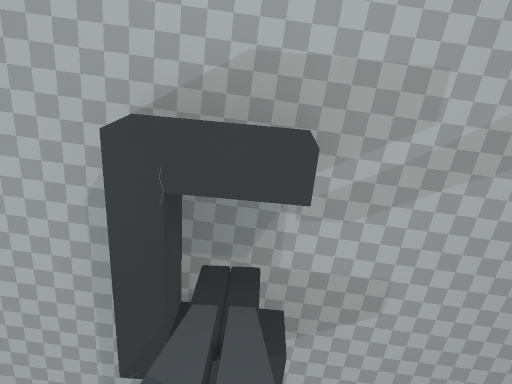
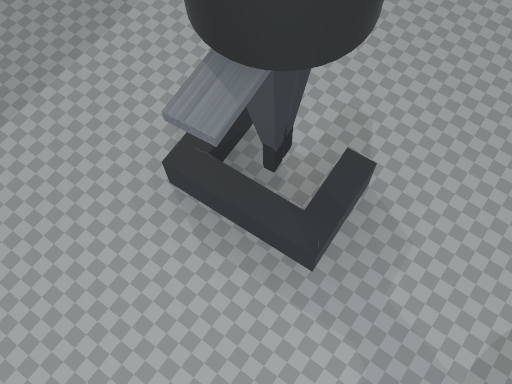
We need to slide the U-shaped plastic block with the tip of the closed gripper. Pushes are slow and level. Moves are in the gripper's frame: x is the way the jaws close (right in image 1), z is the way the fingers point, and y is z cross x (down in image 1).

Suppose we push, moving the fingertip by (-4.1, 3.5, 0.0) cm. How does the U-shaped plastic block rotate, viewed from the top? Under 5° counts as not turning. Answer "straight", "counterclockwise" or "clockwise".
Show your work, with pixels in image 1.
The push goes from (231, 274) to (125, 346).
In image 1, it goes mostly left.
The center of mass is at (190, 258). Projected to the push's height, it's at (186, 269).
The push's line passes below the center of mass.
Pushing left, below the center of mass, turns it clockwise.
Answer: clockwise

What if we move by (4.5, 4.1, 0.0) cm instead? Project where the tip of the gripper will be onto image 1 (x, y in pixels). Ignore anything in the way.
(347, 369)

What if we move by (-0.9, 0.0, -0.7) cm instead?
(200, 285)

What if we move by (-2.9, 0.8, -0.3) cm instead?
(147, 296)
